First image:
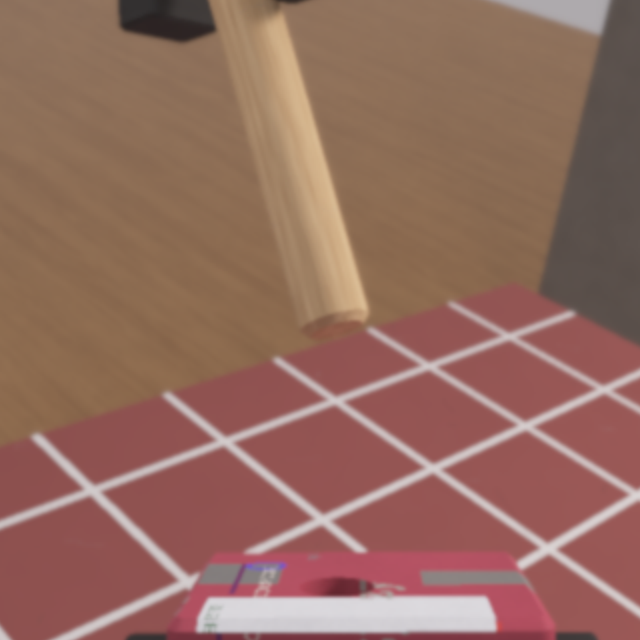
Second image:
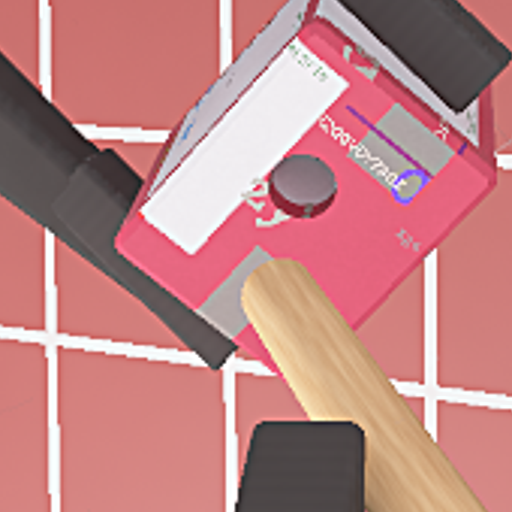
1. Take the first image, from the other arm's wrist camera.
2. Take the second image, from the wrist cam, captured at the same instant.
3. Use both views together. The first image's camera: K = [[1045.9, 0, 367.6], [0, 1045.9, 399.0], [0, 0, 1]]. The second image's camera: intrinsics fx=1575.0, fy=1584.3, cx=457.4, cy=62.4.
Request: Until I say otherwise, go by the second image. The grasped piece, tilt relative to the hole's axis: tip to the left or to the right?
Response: left
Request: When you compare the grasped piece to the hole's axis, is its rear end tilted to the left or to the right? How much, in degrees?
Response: right, 20.2°
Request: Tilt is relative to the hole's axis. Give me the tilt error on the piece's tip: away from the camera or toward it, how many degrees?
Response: Away from the camera, 7.4°
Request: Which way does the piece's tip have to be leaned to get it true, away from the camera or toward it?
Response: Toward
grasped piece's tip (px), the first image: [336, 330]
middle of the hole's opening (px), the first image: [337, 587]
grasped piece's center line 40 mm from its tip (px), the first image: [251, 27]
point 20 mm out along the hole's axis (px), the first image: [336, 420]
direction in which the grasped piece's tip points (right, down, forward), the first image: [0.27, 0.95, -0.17]
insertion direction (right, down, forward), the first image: [0.00, 1.00, 0.09]
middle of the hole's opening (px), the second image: [302, 186]
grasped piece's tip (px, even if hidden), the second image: [275, 290]
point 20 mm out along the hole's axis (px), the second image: [286, 250]
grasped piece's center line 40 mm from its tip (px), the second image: [392, 461]
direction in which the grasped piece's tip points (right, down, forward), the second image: [-0.36, -0.25, 0.90]
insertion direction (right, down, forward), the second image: [0.00, -0.30, 0.95]
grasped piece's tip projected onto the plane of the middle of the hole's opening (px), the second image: [301, 186]
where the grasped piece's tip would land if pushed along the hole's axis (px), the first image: [337, 587]
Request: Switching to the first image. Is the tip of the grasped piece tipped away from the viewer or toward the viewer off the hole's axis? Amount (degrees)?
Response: toward, 15.6°
